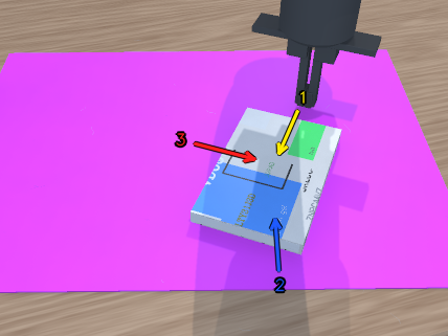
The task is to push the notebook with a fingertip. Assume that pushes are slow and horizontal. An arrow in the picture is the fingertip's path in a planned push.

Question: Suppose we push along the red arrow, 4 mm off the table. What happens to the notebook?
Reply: It slides, and turns clockwise by about 5° (seen from above).
